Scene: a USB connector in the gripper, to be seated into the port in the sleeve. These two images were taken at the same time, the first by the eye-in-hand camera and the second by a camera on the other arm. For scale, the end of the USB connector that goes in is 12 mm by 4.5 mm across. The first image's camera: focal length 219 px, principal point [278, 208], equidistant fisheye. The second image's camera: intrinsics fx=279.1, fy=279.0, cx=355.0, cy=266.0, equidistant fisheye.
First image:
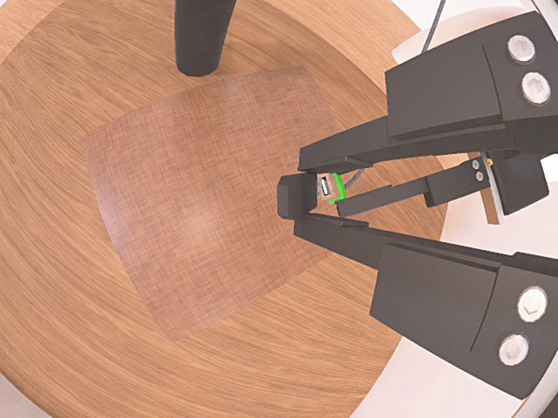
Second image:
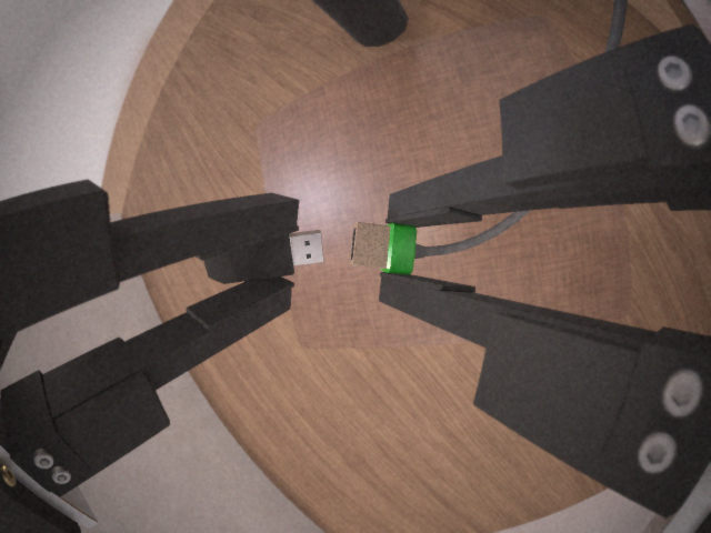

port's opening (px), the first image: [324, 186]
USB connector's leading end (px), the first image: [317, 187]
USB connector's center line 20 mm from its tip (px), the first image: [306, 191]
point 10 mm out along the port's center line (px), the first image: [318, 184]
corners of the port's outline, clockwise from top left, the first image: [318, 178], [325, 175], [331, 194], [324, 196]
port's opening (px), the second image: [353, 243]
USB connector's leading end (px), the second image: [322, 245]
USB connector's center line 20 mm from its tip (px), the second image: [270, 252]
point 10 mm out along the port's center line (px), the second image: [328, 241]
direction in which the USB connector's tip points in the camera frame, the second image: [0.97, -0.13, 0.19]
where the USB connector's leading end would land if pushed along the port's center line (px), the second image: [352, 249]
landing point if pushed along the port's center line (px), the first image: [325, 189]

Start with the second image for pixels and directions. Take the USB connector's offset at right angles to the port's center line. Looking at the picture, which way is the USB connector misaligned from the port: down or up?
Down

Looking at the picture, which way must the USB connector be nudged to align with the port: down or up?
Up

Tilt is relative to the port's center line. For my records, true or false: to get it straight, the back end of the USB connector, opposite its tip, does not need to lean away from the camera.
False

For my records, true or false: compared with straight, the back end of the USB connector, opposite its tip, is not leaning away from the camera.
True

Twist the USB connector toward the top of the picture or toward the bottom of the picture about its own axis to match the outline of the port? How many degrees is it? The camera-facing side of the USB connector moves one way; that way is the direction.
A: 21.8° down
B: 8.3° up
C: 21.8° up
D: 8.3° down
C

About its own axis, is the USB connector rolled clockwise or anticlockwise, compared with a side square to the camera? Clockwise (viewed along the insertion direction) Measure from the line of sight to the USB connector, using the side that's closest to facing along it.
clockwise
